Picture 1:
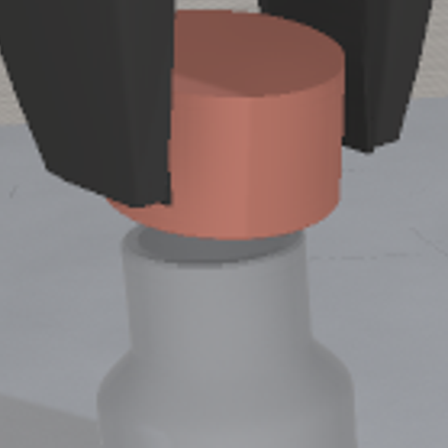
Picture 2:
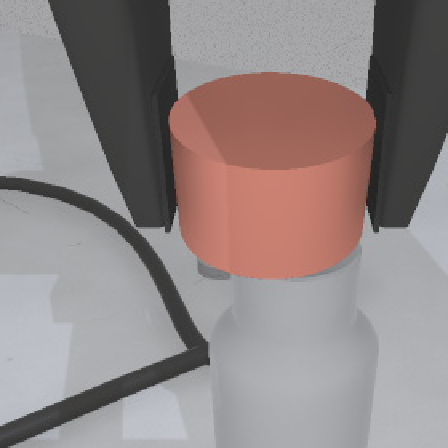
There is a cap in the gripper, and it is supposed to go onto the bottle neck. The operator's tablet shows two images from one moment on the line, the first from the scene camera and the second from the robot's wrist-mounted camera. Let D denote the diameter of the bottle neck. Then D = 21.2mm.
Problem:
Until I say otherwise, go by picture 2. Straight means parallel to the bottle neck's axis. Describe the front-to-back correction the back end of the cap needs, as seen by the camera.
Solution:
Leaning away from the camera

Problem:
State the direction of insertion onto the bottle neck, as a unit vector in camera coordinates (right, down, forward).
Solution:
[0.00, 0.80, 0.60]

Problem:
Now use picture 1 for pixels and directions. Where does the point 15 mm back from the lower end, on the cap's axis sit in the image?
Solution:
(223, 64)

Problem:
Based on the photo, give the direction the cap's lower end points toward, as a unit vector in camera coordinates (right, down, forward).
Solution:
[-0.12, 0.85, 0.51]

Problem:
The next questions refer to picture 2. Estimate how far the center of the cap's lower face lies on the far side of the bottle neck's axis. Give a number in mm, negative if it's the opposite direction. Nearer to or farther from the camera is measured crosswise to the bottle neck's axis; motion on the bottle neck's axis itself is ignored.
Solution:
-8.4

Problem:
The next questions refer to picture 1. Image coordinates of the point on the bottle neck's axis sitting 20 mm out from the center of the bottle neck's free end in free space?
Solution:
(199, 66)

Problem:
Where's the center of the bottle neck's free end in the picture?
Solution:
(213, 235)

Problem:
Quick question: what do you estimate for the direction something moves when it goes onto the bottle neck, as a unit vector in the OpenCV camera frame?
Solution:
[-0.01, 0.90, 0.43]

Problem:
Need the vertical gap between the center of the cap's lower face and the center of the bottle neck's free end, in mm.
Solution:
8.1 mm

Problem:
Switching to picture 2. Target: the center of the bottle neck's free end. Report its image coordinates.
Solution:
(295, 244)

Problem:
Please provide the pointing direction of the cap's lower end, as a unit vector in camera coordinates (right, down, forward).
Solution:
[-0.01, 0.71, 0.70]

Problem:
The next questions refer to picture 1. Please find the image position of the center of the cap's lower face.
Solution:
(221, 191)

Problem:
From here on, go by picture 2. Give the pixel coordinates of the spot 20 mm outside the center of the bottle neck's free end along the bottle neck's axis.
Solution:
(298, 121)

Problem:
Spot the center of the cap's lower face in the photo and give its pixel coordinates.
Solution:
(271, 222)

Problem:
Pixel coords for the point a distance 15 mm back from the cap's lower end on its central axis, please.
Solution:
(272, 125)

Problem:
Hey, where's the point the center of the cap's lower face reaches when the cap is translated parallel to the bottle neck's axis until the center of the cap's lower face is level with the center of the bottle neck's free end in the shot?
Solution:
(271, 270)

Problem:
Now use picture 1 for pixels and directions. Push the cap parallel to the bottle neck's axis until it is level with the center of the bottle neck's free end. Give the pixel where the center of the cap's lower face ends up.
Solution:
(227, 260)

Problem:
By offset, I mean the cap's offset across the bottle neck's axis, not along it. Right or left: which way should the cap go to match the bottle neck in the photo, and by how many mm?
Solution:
Left, 1.4 mm

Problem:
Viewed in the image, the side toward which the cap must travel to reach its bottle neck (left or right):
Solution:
Left
